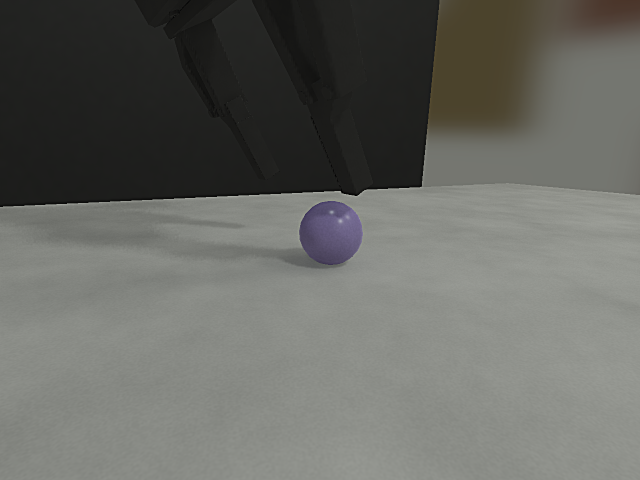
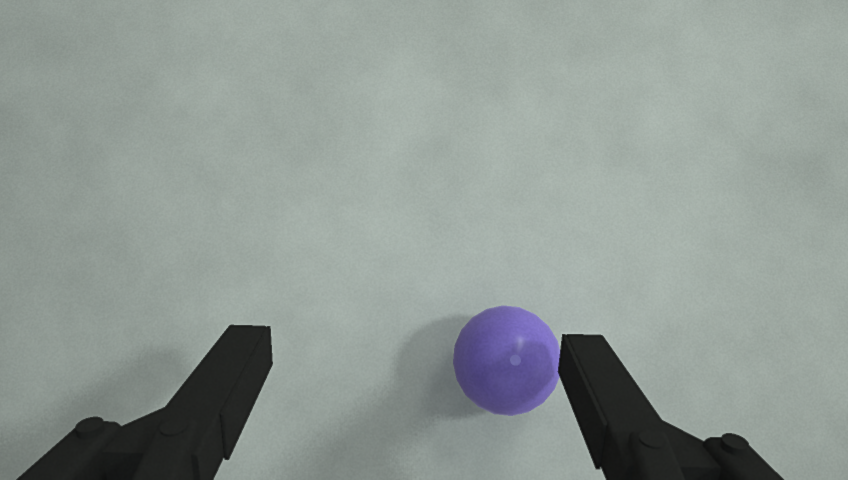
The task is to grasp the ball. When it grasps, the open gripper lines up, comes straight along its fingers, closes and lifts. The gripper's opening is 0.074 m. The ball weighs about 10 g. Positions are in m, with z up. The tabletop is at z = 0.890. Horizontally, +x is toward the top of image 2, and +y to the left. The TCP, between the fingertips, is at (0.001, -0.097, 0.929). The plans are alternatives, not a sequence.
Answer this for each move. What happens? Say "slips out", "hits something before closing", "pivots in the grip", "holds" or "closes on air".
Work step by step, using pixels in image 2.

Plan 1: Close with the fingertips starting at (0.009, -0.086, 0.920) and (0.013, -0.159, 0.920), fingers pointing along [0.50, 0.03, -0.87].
Open fingertips: (375, 319) and (642, 305)
Their height above the table: 0.030 m
Way in: clear.
The fingers overlap it by 0.004 m from their tips.
They meet a corner or a slope.
That's too steep for friction to hold.
Answer: slips out

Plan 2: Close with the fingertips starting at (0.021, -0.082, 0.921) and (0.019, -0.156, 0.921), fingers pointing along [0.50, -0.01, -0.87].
Open fingertips: (364, 274) and (630, 281)
Their height above the table: 0.031 m
Way in: clear.
Between the pads: nothing. They close 0.005 m to the side of it.
Answer: closes on air

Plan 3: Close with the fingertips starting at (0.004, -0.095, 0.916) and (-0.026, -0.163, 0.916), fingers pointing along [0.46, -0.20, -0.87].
Open fingertips: (410, 337) and (658, 449)
Their height above the table: 0.026 m
Way in: clear.
The fingers overlap it by 0.004 m from their tips.
They meet a corner or a slope.
That's too steep for friction to hold.
Answer: slips out

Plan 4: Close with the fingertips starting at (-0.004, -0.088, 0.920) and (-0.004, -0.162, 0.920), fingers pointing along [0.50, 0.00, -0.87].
Open fingertips: (382, 364) and (653, 365)
Their height above the table: 0.030 m
Way in: clear.
The fingers overlap it by 0.003 m from their tips.
They meet a corner or a slope.
That's too steep for friction to hold.
Answer: slips out

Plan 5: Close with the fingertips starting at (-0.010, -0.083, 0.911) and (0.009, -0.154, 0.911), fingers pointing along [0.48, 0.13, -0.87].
Open fingertips: (366, 388) and (612, 319)
Their height above the table: 0.021 m
Way in: clear.
The fingers overlap it by 0.013 m from their tips.
Width at the pads: 0.030 m
Once gripped, the pads press on it about 10° from head-on.
Weight: about 10 g
Center of mass: (506, 359)
The pads can hold that.
Answer: holds

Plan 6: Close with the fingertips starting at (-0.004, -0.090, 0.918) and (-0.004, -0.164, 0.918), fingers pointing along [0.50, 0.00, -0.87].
Open fingertips: (392, 366) and (660, 368)
Their height above the table: 0.028 m
Way in: clear.
The fingers overlap it by 0.004 m from their tips.
They meet a corner or a slope.
That's too steep for friction to hold.
Answer: slips out
